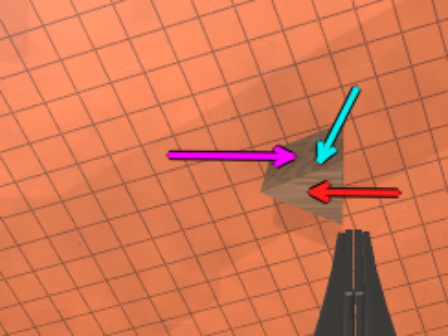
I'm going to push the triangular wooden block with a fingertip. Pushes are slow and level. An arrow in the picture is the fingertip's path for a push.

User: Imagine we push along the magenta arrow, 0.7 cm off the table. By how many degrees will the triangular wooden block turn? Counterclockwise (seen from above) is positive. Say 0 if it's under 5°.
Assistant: 0
